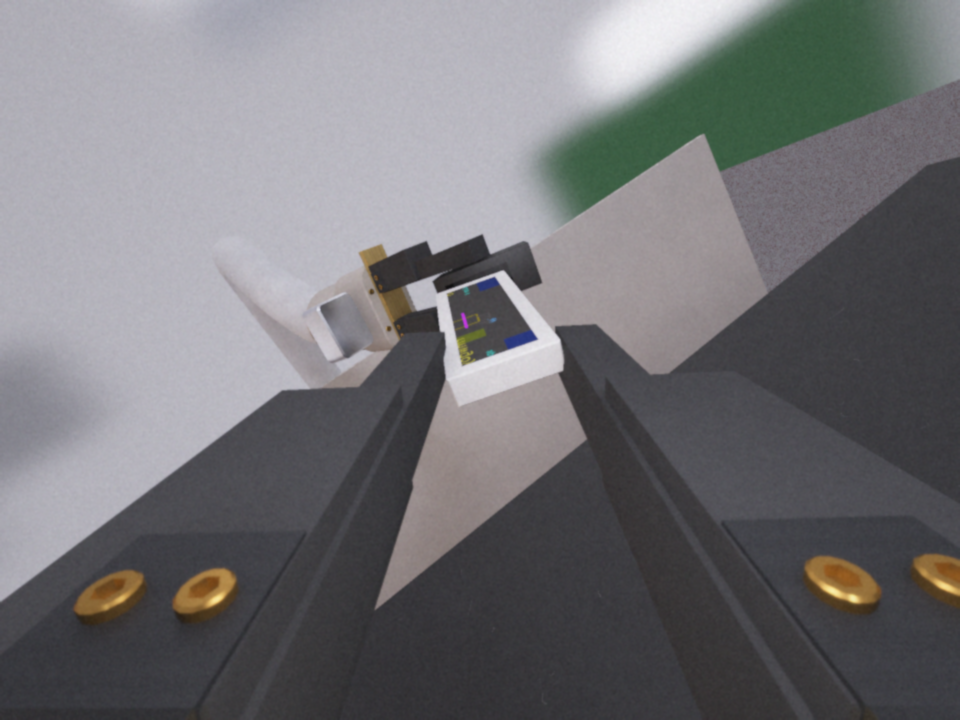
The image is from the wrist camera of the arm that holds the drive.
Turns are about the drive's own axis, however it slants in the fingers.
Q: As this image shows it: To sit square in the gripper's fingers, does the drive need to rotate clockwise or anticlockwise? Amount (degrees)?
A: 14° clockwise

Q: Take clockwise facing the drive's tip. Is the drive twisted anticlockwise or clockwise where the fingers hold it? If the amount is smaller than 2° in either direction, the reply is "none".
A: clockwise

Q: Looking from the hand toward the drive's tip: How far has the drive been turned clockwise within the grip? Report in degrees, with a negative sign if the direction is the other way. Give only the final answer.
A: -14

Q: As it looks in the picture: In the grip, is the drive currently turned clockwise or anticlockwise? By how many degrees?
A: 14° anticlockwise
